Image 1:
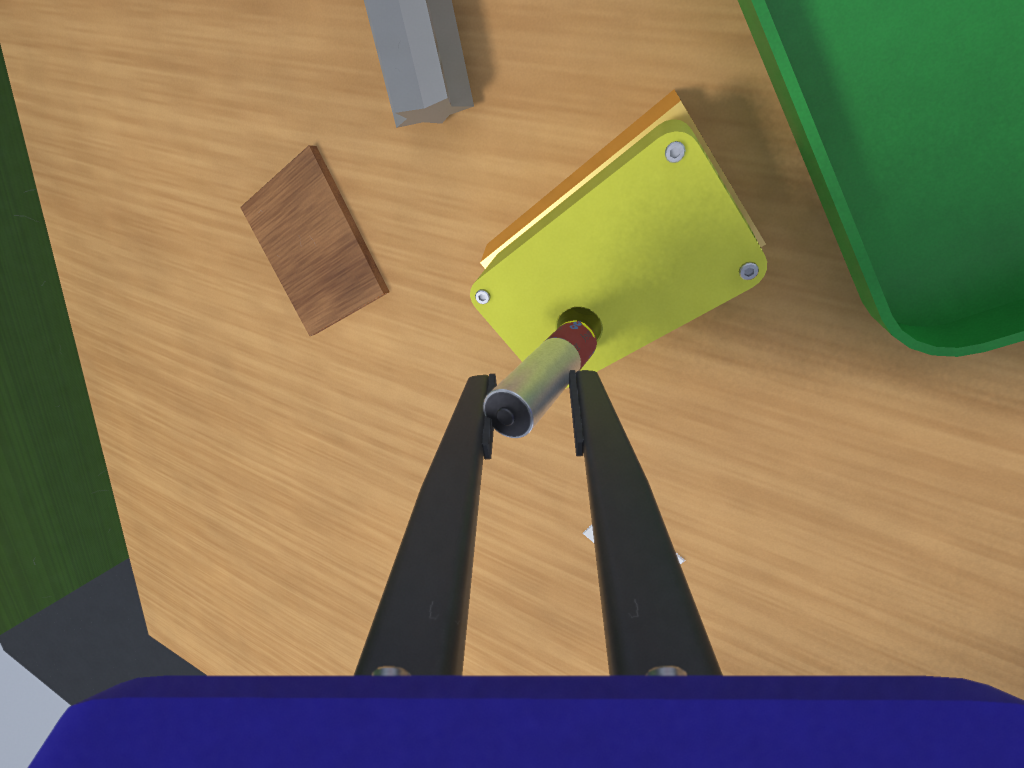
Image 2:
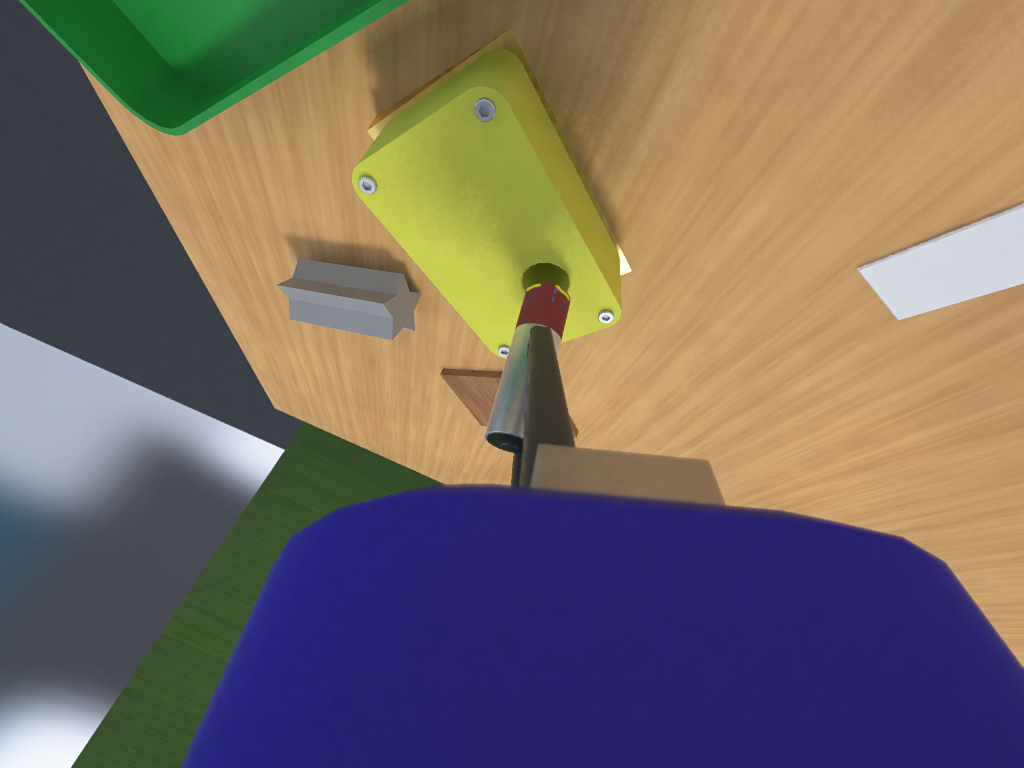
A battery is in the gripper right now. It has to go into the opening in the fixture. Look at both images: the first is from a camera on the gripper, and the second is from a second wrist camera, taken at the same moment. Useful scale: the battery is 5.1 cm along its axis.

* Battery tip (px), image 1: (576, 340)
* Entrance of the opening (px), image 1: (578, 328)
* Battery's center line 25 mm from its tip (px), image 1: (546, 372)
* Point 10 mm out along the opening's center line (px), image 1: (574, 342)
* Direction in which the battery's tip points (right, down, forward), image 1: [0.45, -0.45, 0.77]
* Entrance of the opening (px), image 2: (545, 283)
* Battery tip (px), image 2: (548, 296)
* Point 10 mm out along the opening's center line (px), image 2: (542, 304)
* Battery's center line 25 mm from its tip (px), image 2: (530, 364)
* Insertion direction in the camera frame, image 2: [0.13, -0.76, 0.64]
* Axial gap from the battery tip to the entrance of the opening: 6.2 mm
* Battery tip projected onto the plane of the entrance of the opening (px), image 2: (549, 284)
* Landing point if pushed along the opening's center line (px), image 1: (578, 331)
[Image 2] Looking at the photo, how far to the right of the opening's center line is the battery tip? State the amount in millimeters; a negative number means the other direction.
1.4
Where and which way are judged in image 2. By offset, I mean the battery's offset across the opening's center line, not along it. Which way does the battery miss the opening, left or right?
right
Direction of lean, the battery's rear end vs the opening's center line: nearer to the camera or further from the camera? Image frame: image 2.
Further
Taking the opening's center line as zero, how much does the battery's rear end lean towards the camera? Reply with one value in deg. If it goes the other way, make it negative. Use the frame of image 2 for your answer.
-13
